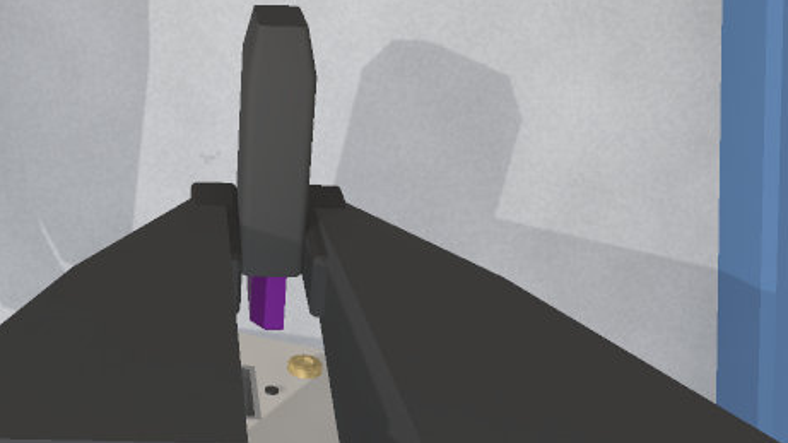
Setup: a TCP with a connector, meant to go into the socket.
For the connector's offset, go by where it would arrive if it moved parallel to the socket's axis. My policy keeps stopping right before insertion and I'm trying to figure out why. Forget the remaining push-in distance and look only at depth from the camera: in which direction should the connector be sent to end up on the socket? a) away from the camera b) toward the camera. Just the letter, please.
b
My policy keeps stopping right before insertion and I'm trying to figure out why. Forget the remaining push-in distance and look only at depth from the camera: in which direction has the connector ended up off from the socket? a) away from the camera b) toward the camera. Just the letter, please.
a
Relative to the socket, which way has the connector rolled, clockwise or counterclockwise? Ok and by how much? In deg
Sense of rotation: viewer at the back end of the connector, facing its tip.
0°
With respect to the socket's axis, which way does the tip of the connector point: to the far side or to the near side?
Far side
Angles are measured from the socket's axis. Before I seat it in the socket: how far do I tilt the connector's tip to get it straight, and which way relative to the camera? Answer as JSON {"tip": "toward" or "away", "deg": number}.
{"tip": "toward", "deg": 10}
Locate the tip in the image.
(263, 303)
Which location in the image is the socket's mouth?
(234, 390)
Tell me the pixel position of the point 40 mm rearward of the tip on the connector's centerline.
(278, 34)
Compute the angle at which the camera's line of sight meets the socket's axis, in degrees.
63°
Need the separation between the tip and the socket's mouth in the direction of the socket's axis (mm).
11.8 mm
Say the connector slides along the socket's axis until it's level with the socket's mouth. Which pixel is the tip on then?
(259, 380)
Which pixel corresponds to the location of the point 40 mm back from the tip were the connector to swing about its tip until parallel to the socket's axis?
(278, 27)
